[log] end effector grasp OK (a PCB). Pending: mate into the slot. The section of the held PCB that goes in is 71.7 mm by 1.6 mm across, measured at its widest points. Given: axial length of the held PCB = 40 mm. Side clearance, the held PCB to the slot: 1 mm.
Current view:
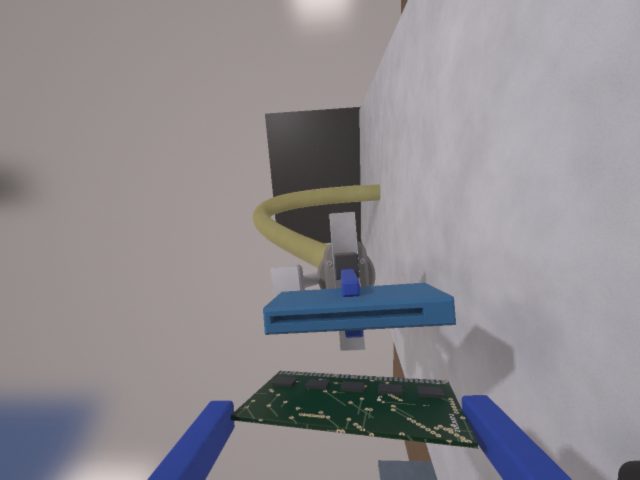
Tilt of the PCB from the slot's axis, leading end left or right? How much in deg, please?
Right, 10°
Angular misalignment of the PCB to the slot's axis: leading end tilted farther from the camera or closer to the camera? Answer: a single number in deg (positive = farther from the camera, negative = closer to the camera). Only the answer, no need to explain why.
7
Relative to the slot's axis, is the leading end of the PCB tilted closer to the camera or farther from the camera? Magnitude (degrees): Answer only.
Farther, 7°
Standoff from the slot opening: 14.0 mm
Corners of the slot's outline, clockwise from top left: x=269, y=316, x=423, y=307, x=424, y=315, x=270, y=324
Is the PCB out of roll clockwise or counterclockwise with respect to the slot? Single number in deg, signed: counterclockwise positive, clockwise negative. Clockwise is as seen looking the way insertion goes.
-1
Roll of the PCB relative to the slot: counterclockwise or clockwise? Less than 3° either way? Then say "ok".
ok
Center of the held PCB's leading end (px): x=357, y=376
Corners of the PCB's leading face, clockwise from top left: x=283, y=370, x=444, y=380, x=444, y=384, x=283, y=374
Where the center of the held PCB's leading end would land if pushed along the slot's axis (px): x=355, y=362
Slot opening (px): x=345, y=316
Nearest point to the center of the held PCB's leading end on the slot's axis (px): x=346, y=325
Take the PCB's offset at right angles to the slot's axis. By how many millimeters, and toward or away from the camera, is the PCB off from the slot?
22.6 mm away from the camera.
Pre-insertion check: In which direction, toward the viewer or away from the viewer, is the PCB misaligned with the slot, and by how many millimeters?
Away from the viewer, 22.6 mm
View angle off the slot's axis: 15°
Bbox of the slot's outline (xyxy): [269, 307, 424, 324]
